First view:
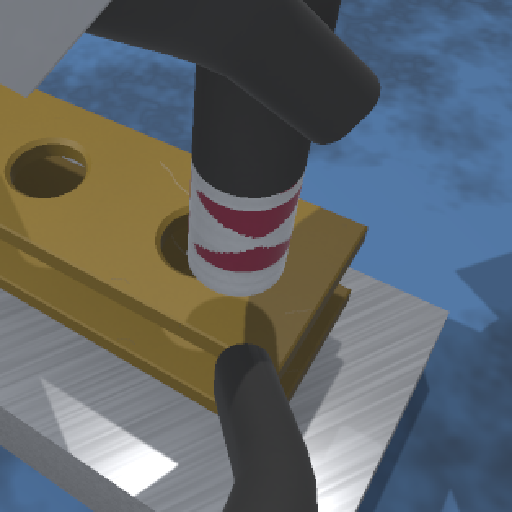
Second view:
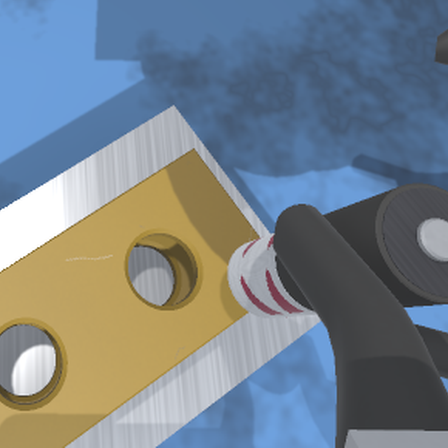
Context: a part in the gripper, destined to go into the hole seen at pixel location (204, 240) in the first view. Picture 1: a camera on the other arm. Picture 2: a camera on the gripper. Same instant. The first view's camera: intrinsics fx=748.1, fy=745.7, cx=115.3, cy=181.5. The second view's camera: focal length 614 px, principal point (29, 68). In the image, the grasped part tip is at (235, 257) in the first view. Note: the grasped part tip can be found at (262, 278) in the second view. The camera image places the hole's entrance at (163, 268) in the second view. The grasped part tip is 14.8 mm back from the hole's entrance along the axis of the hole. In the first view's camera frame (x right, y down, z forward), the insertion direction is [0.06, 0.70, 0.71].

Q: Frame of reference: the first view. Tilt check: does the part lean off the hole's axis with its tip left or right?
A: left
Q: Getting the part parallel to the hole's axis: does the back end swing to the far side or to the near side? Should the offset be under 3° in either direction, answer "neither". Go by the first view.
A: neither
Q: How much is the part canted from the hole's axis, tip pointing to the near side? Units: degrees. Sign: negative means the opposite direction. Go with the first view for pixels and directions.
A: -2
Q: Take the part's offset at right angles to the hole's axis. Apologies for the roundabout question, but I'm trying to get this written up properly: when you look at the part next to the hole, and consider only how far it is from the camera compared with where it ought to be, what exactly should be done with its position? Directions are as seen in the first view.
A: Move it farther from the camera
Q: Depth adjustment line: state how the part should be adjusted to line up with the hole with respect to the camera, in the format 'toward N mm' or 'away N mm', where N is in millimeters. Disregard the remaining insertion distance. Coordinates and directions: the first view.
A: away 15 mm
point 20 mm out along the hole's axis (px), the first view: (206, 158)
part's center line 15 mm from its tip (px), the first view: (244, 190)
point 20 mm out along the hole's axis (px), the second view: (187, 257)
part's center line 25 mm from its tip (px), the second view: (328, 264)
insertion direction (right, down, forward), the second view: [-0.03, 0.40, 0.91]
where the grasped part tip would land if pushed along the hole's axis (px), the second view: (237, 285)
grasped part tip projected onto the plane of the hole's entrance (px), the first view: (231, 314)
